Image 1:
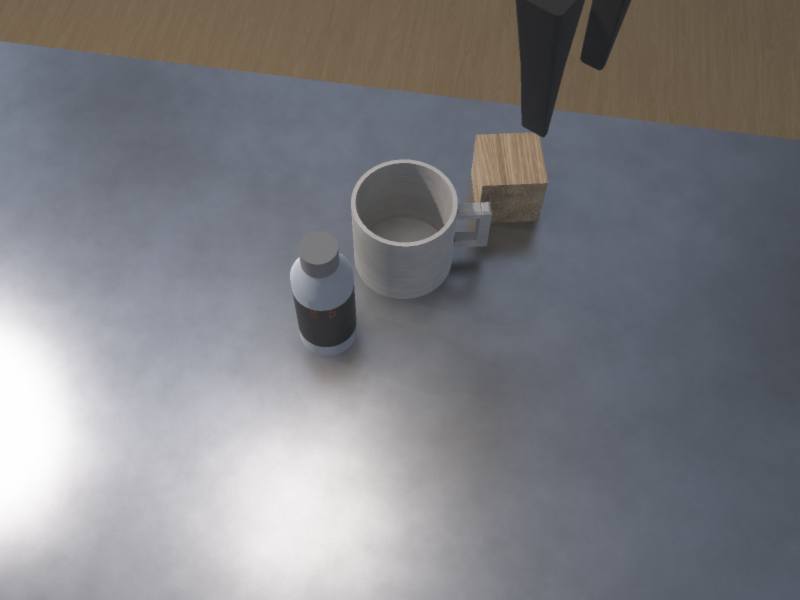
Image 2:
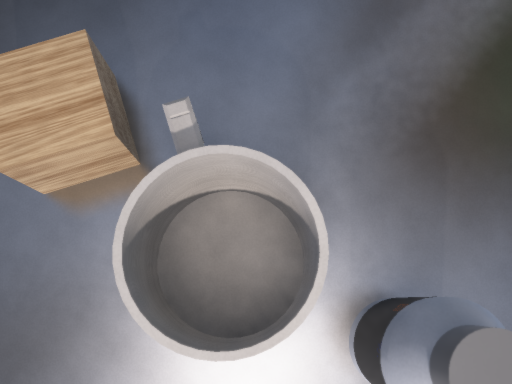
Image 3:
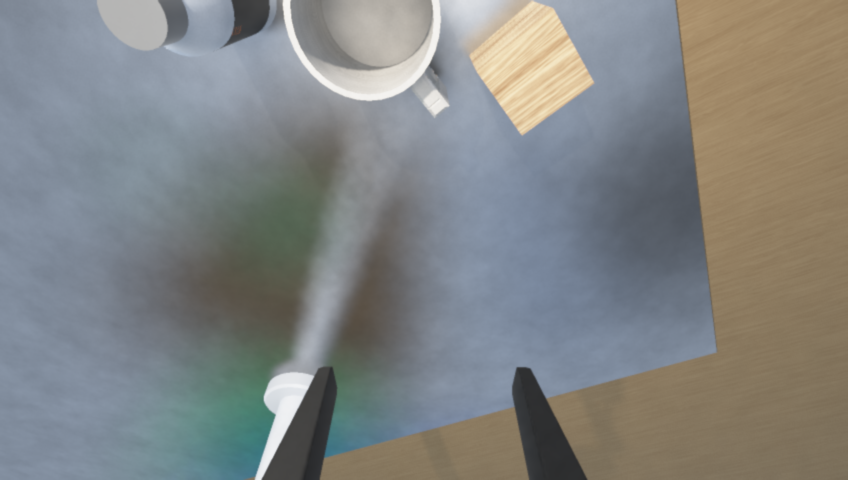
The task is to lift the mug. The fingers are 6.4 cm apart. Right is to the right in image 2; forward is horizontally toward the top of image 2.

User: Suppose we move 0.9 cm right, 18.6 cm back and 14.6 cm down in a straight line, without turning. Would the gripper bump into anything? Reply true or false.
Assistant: false
